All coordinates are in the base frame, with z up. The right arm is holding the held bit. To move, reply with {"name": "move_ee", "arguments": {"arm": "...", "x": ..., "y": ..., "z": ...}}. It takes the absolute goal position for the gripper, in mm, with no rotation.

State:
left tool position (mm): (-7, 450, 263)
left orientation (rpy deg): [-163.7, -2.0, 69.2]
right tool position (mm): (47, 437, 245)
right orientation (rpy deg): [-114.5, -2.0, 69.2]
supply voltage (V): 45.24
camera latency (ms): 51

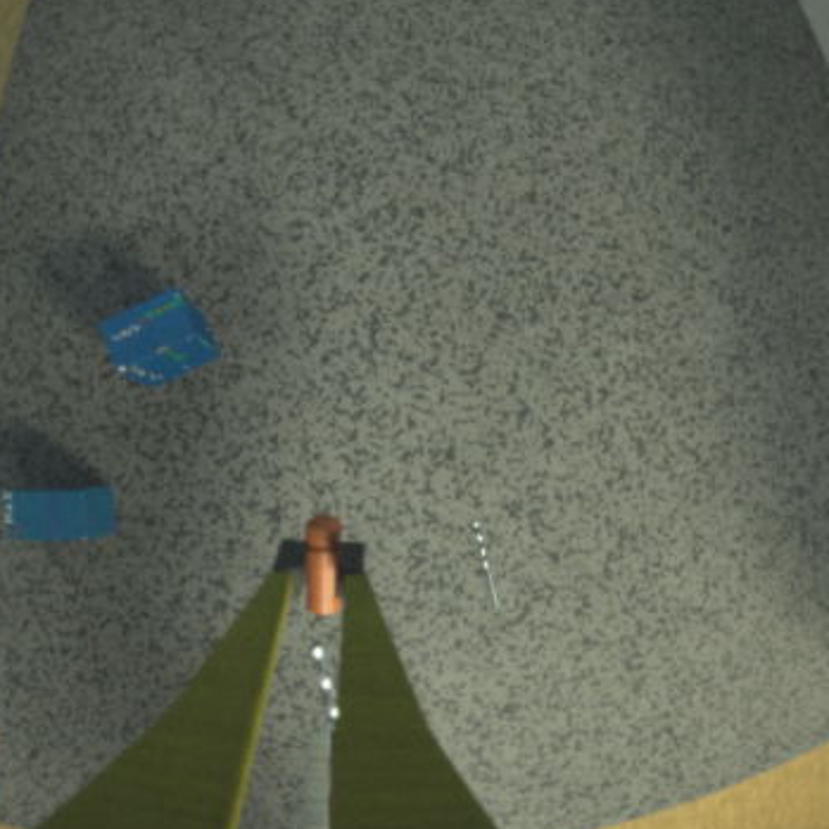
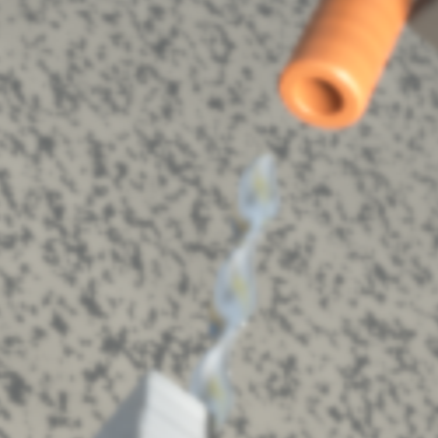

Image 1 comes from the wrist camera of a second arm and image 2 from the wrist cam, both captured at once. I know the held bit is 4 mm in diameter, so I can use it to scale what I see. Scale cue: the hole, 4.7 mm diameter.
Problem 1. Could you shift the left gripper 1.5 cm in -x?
{"name": "move_ee", "arguments": {"arm": "left", "x": -22, "y": 450, "z": 263}}
